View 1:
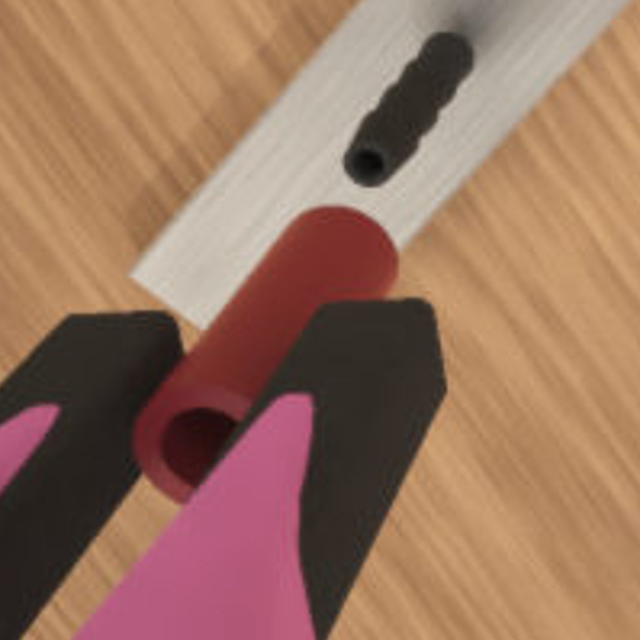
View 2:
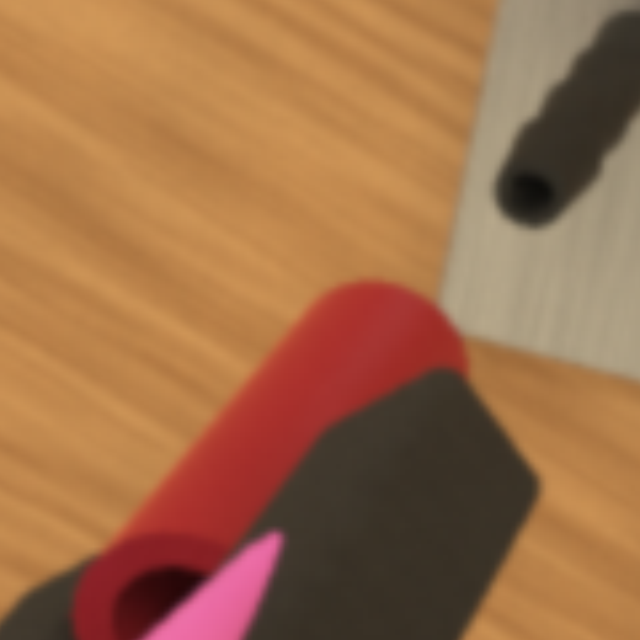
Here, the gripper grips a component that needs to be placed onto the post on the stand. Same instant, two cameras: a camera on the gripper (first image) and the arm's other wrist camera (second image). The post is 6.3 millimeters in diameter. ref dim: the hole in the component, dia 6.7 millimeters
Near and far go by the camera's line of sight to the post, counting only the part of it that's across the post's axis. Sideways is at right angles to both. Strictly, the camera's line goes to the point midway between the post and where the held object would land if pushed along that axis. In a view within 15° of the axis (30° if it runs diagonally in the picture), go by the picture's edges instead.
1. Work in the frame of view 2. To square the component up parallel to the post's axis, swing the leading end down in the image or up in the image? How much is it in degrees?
0.0 degrees
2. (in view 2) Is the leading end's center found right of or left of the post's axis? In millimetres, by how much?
3.3 mm left
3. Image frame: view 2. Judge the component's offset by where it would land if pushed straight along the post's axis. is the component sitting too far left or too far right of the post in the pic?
too far left
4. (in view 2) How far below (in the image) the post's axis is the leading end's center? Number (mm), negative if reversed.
2.1
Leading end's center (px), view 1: [339, 258]
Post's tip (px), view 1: [368, 164]
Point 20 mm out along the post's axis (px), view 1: [294, 263]
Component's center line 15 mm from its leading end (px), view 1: [275, 351]
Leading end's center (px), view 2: [382, 359]
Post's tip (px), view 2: [530, 194]
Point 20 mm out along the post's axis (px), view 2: [433, 329]
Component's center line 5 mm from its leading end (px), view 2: [352, 399]
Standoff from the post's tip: 19.8 mm
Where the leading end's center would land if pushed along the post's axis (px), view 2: [483, 222]
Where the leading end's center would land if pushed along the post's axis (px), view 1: [407, 161]
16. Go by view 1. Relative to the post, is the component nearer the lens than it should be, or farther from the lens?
Nearer
